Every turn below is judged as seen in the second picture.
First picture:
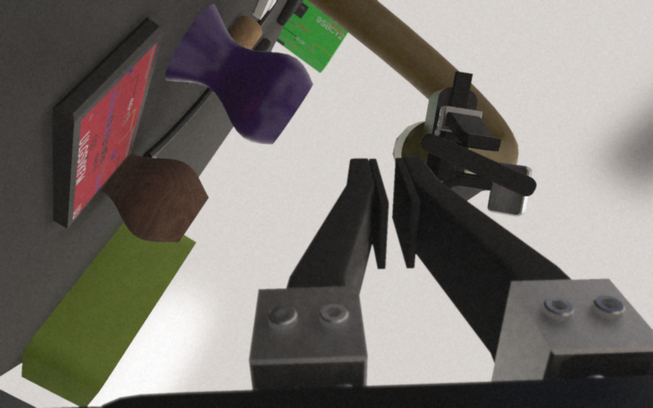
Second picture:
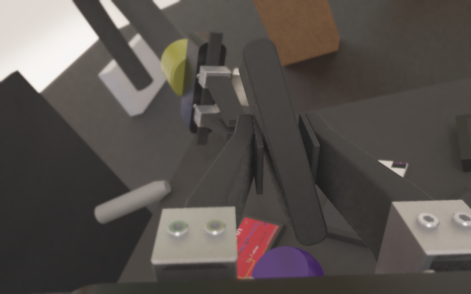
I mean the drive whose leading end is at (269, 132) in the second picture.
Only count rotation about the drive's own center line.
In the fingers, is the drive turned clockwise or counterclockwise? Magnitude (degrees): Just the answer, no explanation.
16° counterclockwise
